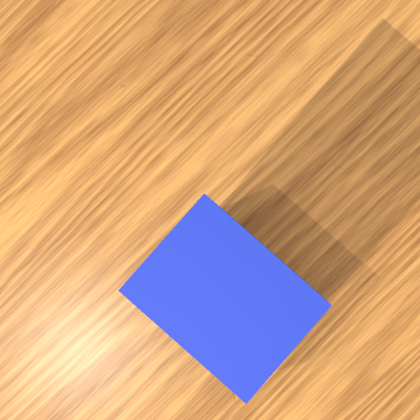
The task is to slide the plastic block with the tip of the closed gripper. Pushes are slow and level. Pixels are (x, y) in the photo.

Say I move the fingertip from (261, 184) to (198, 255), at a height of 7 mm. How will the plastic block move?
It slides, and turns counterclockwise by about 30° (seen from above).
